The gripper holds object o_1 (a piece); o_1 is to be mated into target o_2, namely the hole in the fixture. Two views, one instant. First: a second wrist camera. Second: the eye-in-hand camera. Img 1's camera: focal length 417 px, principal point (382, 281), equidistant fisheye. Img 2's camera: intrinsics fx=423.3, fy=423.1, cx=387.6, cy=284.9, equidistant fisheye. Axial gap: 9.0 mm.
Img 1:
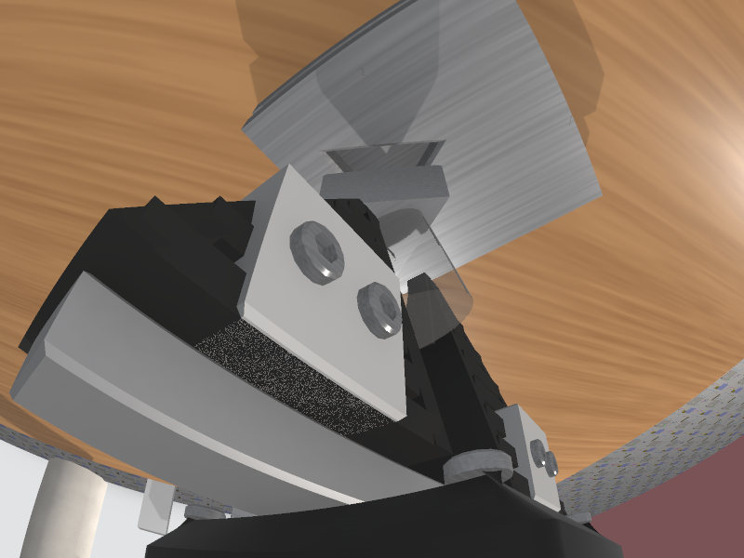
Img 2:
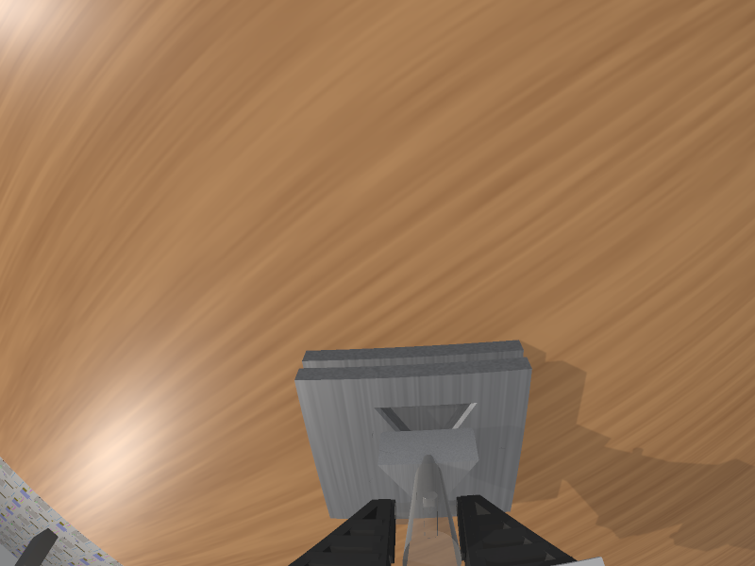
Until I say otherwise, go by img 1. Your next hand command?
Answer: It's lined up and straight, so slide it straight in.
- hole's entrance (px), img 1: (384, 176)
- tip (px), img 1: (385, 195)
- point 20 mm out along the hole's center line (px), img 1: (385, 224)
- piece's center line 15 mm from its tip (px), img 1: (386, 236)
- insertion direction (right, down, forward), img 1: [-0.01, -0.70, 0.71]
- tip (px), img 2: (427, 447)
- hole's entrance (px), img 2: (426, 427)
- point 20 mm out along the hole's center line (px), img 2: (428, 475)
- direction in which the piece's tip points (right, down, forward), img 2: [0.04, -0.38, 0.92]
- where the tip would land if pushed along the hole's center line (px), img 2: (426, 427)
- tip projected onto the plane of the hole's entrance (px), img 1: (384, 176)
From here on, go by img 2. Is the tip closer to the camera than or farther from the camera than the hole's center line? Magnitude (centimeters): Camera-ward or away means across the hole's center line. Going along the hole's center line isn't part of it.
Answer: 0.00 cm
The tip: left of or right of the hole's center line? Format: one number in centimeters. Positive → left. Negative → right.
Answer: 0.00
